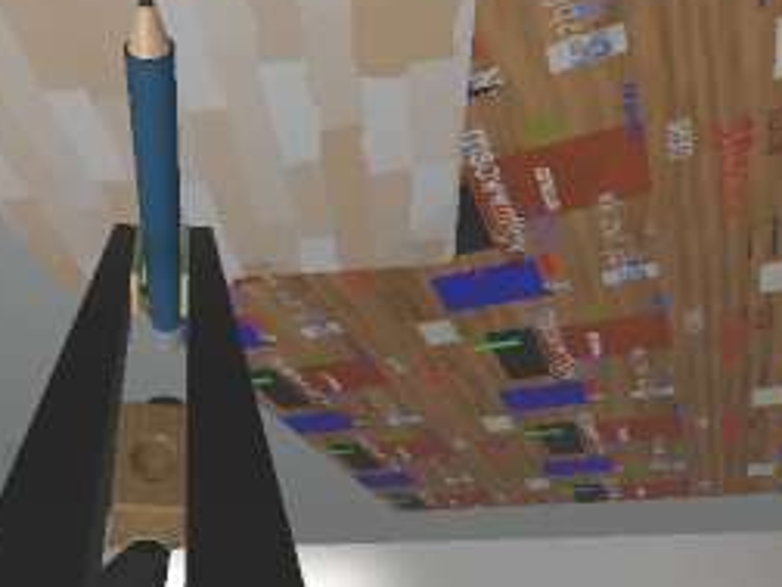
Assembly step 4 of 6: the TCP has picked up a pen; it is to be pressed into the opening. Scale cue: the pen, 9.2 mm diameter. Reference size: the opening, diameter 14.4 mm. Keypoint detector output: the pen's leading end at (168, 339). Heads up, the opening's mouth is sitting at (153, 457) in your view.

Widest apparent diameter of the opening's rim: 43 px
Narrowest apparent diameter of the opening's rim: 42 px
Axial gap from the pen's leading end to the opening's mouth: 61 mm
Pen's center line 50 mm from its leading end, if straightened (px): (186, 214)
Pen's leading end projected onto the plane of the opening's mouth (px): (154, 441)
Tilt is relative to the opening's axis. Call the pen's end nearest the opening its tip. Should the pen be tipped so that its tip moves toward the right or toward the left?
Its tip should move toward the left.
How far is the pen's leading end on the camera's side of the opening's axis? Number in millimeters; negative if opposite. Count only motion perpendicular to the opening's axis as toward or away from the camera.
-6
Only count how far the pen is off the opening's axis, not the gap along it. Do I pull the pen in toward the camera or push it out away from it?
Pull it in toward the camera, 6 mm.
